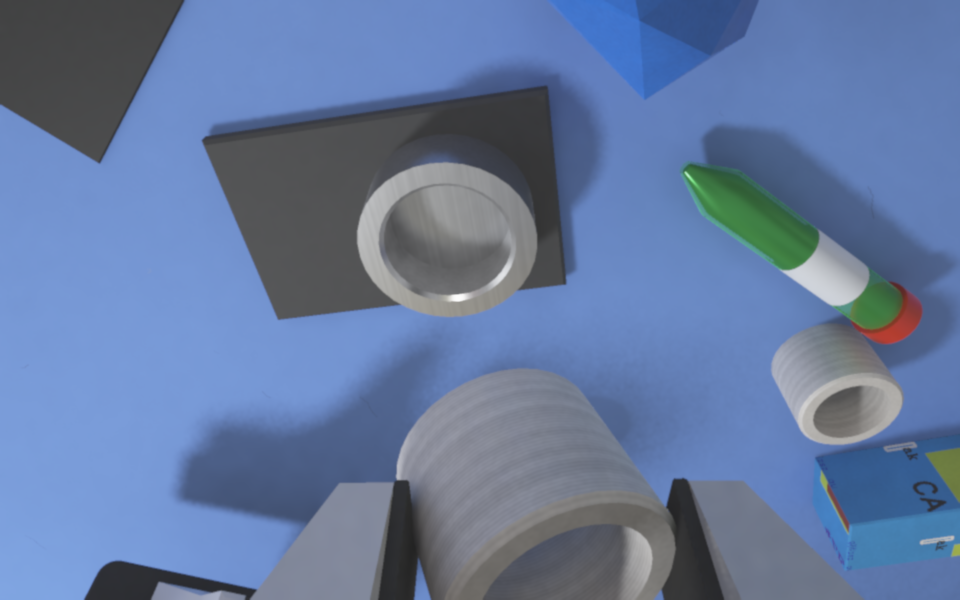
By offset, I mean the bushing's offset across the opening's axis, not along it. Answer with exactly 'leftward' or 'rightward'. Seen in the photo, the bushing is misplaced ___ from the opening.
rightward
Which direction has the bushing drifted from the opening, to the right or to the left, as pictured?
It has drifted to the right.
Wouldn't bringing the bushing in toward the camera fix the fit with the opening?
No
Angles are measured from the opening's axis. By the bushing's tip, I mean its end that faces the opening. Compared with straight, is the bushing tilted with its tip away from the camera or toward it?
It's tilted with its tip away from the camera.
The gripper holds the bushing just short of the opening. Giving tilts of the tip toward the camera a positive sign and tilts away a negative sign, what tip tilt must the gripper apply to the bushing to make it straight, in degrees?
+6°
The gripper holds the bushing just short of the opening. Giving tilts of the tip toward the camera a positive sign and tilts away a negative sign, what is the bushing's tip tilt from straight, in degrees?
-6°
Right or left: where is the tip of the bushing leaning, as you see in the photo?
left
